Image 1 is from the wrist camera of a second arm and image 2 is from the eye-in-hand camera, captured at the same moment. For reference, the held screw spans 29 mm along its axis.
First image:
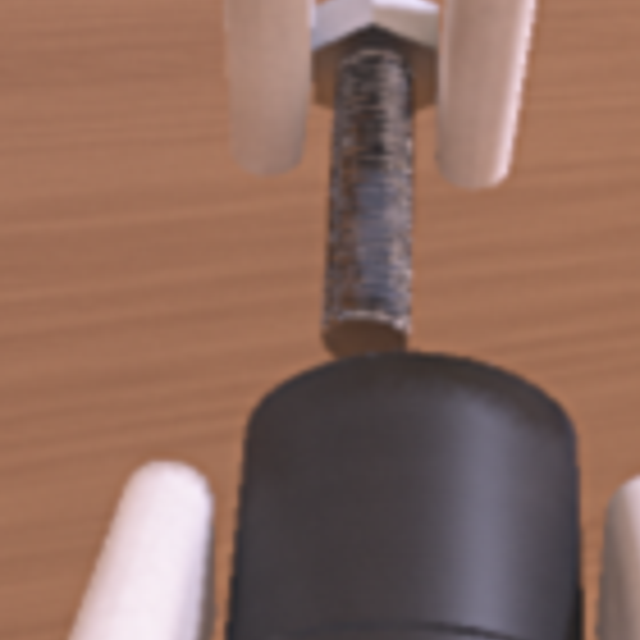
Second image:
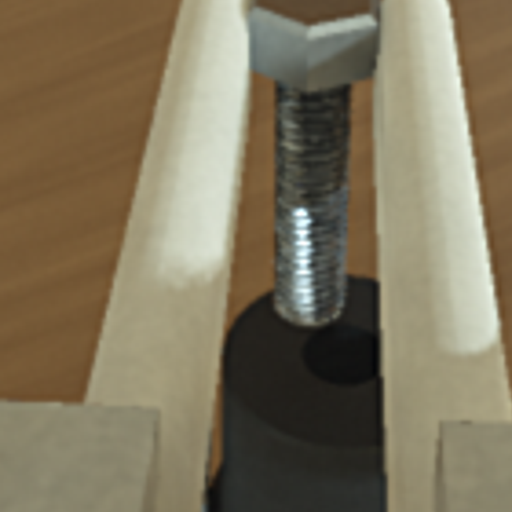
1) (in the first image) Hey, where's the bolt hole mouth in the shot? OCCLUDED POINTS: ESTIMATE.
[410, 444]

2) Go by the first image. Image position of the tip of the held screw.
[365, 341]

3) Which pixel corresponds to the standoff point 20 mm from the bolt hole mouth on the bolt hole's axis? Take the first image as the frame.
[418, 204]

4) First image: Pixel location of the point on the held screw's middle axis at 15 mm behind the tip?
[371, 168]

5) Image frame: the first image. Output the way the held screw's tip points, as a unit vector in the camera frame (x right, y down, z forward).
[-0.02, 0.84, -0.55]

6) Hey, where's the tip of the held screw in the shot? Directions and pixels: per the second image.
[308, 301]

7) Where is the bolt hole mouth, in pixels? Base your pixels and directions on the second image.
[344, 354]

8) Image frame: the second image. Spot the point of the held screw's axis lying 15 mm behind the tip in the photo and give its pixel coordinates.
[312, 151]

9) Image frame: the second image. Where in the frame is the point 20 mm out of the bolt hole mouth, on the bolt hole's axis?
[354, 161]

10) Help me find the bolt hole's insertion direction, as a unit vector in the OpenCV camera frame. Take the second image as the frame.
[-0.03, 0.91, 0.42]

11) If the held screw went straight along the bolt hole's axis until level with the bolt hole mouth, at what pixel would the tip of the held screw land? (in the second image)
[306, 364]

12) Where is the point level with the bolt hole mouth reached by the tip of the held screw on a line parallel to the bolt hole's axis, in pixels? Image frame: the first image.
[360, 429]

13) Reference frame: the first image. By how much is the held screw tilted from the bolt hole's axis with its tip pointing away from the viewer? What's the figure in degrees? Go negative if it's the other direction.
0

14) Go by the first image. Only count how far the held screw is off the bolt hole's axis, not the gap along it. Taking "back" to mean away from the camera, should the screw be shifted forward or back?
back

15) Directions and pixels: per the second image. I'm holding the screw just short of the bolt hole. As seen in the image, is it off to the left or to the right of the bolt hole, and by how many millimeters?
To the left, 3.2 mm

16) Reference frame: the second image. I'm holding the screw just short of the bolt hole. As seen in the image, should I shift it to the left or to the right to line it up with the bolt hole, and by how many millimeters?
To the right, 3.2 mm

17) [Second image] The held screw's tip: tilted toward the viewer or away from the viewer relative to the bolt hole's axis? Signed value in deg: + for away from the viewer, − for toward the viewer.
0
